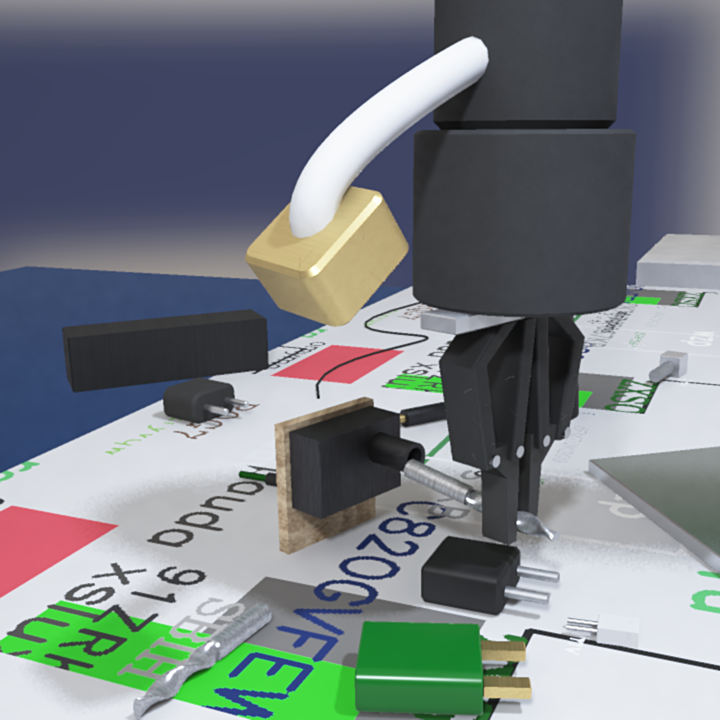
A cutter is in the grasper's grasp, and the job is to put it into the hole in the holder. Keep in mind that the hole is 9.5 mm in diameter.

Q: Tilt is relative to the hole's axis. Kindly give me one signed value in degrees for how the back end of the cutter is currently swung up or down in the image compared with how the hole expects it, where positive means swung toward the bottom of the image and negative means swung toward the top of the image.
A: +7°
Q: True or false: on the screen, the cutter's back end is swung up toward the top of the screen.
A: False
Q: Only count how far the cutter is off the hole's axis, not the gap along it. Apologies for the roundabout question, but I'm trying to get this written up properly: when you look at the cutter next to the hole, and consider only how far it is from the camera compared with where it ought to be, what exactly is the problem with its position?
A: It's too close to the camera
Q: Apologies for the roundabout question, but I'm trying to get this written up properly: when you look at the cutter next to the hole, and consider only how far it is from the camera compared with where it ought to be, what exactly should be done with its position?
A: Move it farther from the camera
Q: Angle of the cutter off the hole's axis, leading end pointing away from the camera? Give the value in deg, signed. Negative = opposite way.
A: -10
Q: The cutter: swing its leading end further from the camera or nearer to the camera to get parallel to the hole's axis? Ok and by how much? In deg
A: Further, 10°
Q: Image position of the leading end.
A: (408, 467)
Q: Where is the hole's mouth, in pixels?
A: (414, 458)
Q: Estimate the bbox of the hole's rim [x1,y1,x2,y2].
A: [407, 448, 421, 469]
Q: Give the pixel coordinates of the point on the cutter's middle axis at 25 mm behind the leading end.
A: (456, 490)
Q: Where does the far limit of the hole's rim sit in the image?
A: (421, 460)
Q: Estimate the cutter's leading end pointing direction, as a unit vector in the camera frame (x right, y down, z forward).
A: [-0.78, -0.31, 0.54]
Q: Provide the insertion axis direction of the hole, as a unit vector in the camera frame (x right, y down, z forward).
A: [-0.72, -0.16, 0.68]
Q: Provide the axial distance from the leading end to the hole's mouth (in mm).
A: 3.4 mm
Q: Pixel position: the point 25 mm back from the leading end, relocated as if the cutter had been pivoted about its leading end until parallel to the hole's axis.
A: (453, 481)
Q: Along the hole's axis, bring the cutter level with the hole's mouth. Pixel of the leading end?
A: (402, 465)
